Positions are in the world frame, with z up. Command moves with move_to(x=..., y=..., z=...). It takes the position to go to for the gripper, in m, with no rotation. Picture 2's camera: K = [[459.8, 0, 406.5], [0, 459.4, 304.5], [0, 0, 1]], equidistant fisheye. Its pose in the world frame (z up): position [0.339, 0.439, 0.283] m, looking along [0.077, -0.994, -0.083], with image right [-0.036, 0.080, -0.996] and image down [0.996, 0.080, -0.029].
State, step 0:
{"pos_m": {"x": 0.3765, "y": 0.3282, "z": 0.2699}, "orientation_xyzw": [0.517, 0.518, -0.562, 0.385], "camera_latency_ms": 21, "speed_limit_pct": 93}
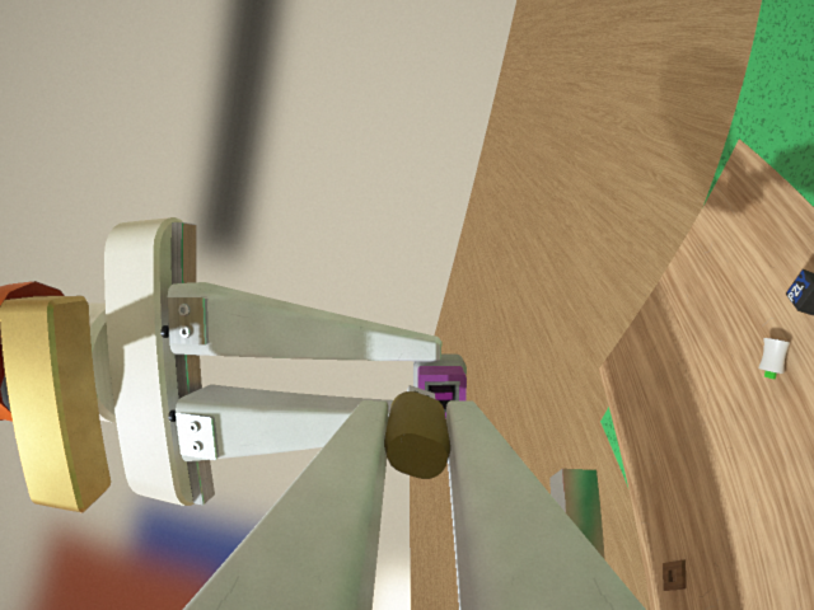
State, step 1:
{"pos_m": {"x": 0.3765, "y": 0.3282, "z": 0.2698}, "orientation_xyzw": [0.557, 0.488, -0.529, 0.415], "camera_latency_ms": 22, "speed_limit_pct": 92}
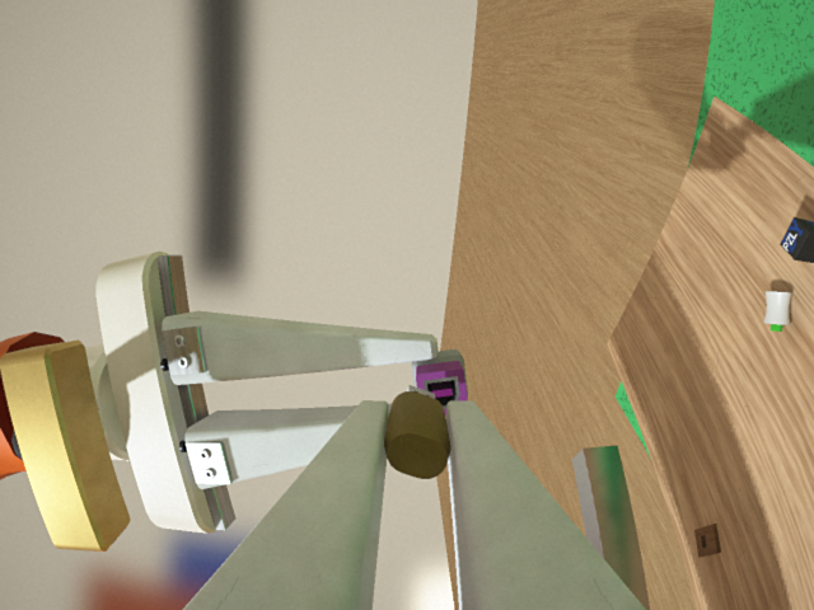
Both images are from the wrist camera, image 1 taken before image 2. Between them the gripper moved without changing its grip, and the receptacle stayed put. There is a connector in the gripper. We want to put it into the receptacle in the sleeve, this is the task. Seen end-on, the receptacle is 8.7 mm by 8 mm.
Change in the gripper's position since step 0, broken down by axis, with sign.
{"x": 0.0000, "y": 0.0000, "z": -0.0001}
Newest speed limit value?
92%
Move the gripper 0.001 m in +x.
move_to(x=0.3775, y=0.3282, z=0.2698)
